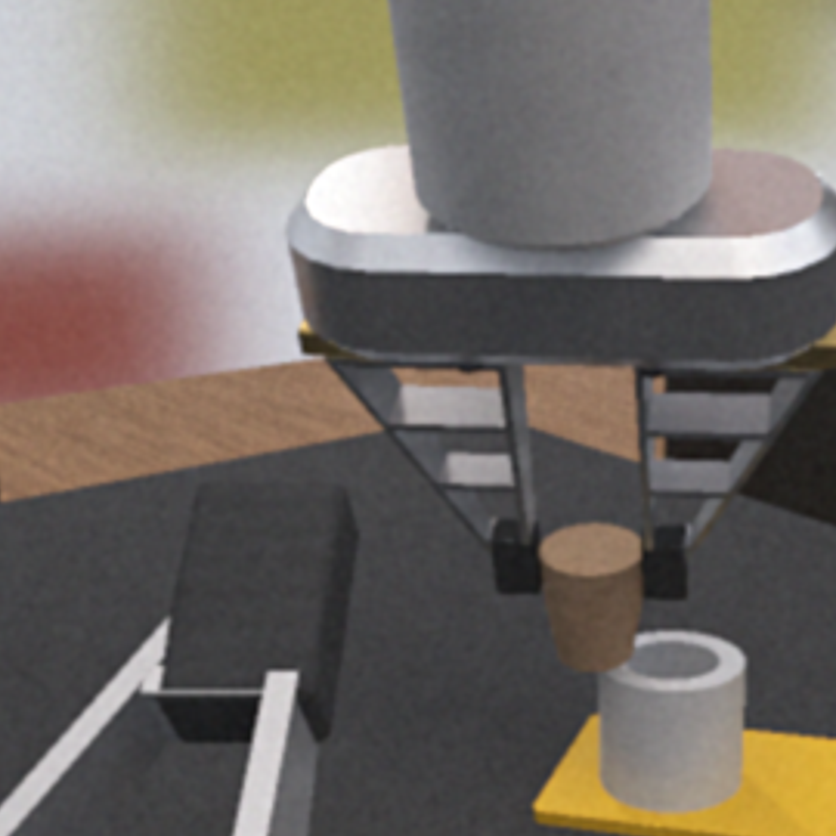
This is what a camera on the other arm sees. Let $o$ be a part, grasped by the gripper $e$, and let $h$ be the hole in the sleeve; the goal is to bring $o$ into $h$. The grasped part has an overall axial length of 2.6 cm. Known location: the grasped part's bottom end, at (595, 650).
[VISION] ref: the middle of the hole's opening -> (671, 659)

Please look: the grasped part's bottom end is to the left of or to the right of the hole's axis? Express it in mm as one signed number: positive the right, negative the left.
-17.4

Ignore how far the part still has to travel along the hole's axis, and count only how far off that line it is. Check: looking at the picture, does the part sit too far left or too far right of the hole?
Too far left

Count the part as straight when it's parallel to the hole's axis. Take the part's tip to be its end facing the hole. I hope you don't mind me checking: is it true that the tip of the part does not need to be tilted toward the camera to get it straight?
No

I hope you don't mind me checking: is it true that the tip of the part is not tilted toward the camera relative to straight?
Yes

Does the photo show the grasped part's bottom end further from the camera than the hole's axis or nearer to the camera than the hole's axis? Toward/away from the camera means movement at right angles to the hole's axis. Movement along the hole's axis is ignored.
nearer

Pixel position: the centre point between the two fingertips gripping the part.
(593, 587)

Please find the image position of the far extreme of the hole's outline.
(670, 640)

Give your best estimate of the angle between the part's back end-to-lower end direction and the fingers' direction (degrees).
10 degrees

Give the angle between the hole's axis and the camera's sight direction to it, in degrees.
66 degrees

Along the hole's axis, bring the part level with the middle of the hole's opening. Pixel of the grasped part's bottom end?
(595, 669)
